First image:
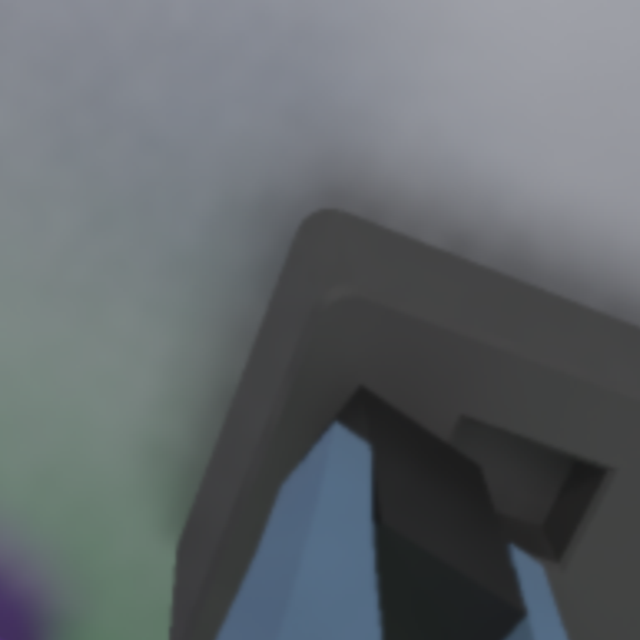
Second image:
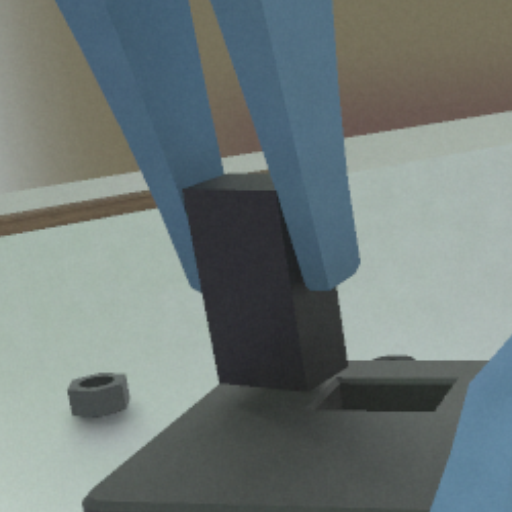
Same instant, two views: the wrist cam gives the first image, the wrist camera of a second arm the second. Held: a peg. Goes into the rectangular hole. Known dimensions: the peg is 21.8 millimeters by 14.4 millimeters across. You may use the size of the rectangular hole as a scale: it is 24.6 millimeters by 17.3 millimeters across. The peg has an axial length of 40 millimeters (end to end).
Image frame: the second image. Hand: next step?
Twist the peg 15 deg counterclockwise, as seen from its rear end. Move the peg 19.2 mm right and 7.9 mm toward the camera. Then slide it straight in.

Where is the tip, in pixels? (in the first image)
(391, 463)

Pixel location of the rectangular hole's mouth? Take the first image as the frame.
(513, 497)

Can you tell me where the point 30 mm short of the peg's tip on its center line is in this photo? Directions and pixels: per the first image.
(410, 570)

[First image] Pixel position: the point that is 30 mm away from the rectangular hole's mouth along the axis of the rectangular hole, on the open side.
(558, 599)

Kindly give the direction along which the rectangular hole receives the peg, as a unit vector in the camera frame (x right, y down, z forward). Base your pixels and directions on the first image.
[-0.13, -0.47, 0.87]

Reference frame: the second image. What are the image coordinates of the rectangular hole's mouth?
(383, 393)

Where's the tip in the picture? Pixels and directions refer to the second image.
(284, 375)

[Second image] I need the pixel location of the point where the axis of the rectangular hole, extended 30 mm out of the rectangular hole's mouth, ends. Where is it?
(368, 248)

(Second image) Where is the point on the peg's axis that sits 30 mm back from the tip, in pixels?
(259, 231)

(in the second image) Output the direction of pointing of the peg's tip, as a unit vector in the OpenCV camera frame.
[0.08, 0.93, 0.36]

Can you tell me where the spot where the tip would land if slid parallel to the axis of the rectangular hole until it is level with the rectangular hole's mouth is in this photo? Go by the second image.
(286, 392)

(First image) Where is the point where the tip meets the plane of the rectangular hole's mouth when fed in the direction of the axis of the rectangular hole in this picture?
(388, 452)
